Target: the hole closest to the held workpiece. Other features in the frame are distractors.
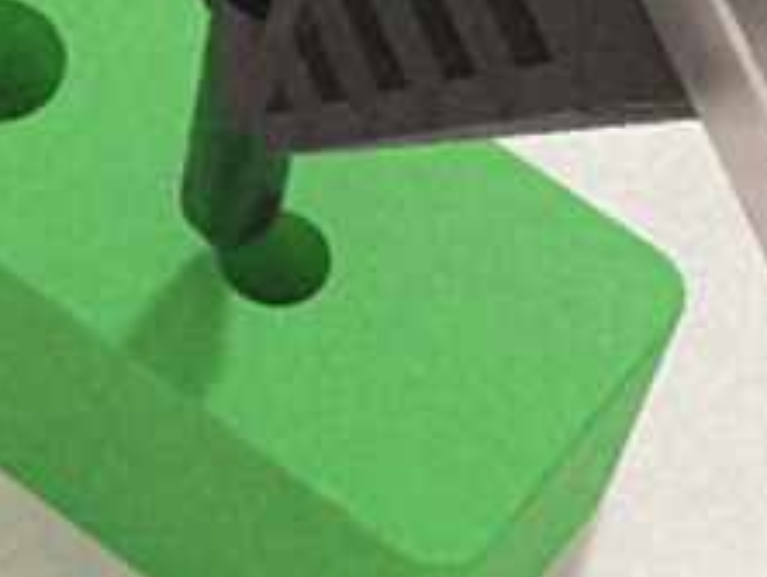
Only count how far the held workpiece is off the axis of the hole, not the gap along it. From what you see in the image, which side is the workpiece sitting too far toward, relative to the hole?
The left
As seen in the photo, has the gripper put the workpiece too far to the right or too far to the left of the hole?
It has put it too far to the left.
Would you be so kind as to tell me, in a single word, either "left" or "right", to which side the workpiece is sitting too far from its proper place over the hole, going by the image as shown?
left
